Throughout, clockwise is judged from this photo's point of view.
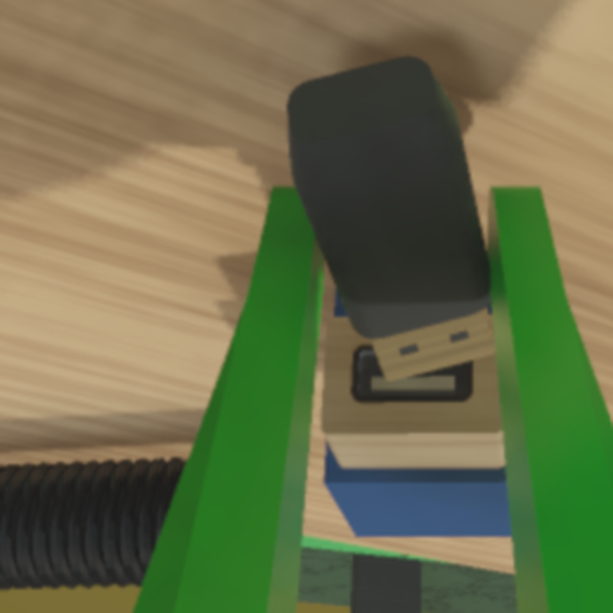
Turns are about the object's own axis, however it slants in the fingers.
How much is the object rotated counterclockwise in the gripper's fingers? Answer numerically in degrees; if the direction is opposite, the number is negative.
11
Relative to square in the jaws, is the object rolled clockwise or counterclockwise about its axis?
counterclockwise
